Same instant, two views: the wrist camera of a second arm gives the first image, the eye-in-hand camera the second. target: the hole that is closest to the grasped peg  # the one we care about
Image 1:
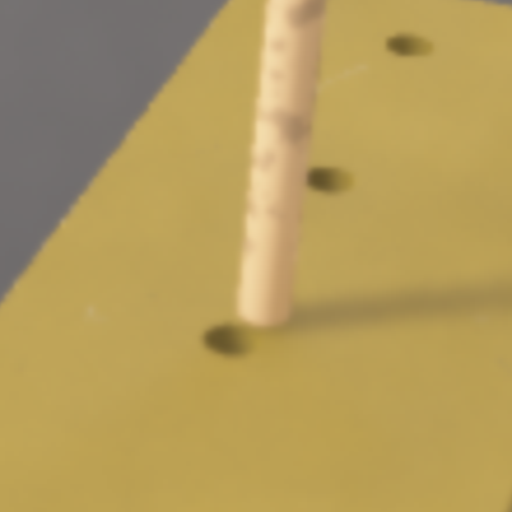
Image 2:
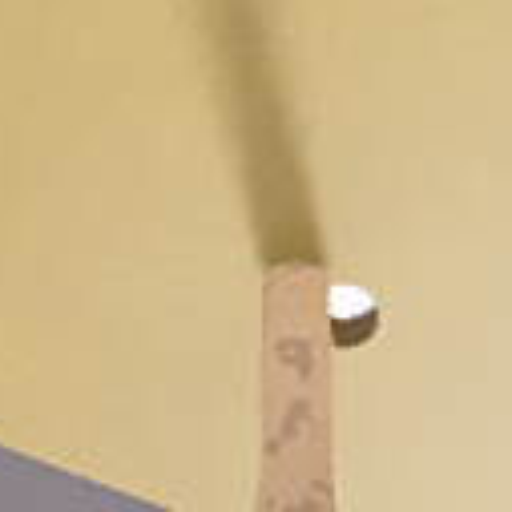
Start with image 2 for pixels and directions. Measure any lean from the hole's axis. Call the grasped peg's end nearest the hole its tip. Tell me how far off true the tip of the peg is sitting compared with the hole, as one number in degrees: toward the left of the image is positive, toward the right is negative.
2°
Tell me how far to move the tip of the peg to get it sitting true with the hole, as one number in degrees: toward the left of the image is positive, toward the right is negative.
-2°
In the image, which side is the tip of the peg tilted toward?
Left
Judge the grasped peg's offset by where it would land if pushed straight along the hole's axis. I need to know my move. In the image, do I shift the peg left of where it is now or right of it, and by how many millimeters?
Right of it, 3 mm
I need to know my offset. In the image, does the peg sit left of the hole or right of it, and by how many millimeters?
Left of it, 3 mm
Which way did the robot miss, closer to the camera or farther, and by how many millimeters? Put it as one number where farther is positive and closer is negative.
-3 mm
